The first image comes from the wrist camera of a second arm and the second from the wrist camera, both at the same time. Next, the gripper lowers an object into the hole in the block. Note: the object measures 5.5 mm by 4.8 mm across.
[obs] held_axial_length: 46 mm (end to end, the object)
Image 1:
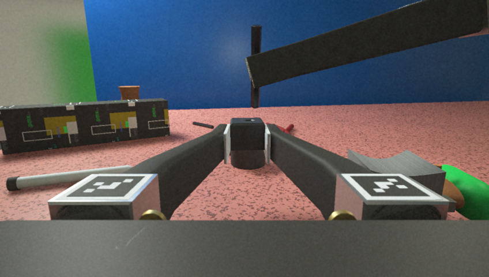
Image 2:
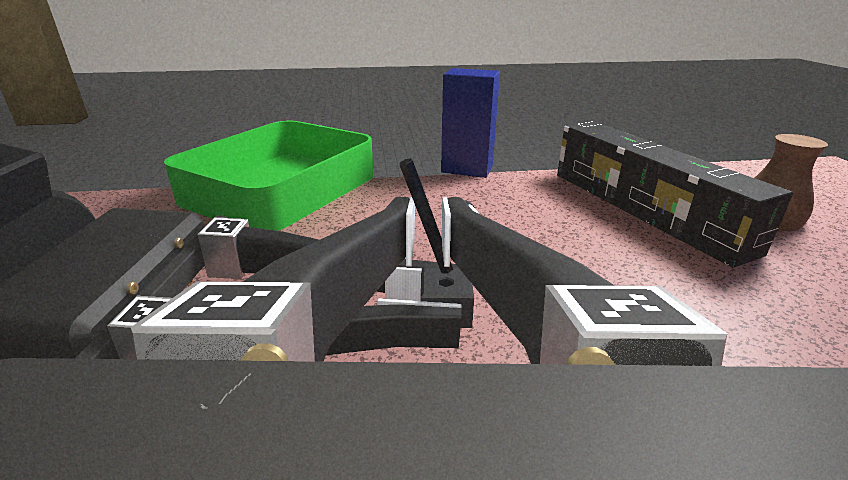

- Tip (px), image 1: (255, 106)
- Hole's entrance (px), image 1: (248, 120)
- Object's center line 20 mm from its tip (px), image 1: (255, 74)
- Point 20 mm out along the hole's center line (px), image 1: (248, 86)
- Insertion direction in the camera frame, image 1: [0.00, 0.97, 0.24]
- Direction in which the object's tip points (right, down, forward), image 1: [0.01, 0.83, 0.55]
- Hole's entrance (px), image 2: (445, 281)
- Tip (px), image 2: (447, 270)
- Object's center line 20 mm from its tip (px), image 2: (430, 226)
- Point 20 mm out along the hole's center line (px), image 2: (447, 238)
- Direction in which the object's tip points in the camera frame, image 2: [0.33, 0.83, 0.45]
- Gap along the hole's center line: 8 mm
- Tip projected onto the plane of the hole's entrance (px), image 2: (446, 287)
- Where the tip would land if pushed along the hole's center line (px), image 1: (255, 120)

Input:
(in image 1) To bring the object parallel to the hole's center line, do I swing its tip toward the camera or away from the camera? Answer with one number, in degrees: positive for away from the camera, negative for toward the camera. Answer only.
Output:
-19

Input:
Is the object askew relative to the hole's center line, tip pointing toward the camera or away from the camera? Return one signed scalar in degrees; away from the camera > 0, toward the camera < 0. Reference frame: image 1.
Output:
19

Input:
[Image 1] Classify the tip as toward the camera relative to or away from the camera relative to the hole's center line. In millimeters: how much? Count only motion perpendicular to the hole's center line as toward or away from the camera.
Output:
0 mm
